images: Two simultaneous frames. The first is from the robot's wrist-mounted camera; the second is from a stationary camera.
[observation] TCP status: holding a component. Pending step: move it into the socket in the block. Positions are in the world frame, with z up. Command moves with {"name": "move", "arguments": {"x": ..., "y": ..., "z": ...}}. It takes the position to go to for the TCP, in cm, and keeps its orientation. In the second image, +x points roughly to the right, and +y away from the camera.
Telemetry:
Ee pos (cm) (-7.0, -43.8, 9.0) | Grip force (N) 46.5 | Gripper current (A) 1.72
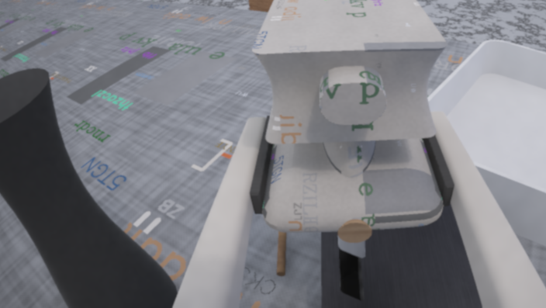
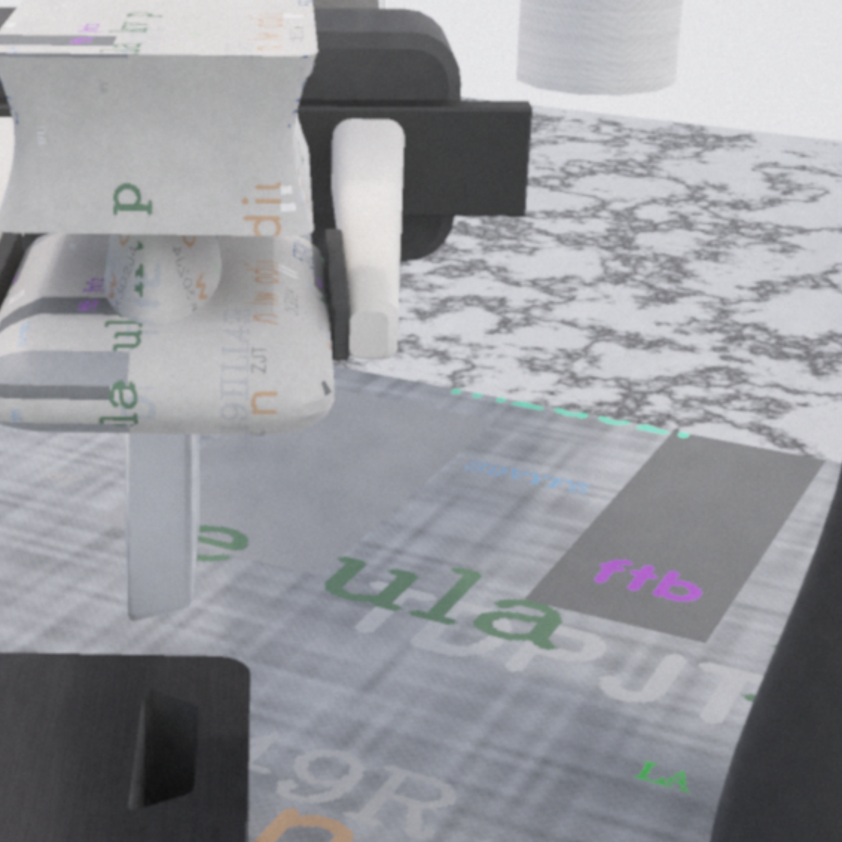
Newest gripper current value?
1.72 A
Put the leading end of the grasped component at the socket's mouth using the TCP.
{"name": "move", "arguments": {"x": -7.0, "y": -43.8, "z": 6.3}}
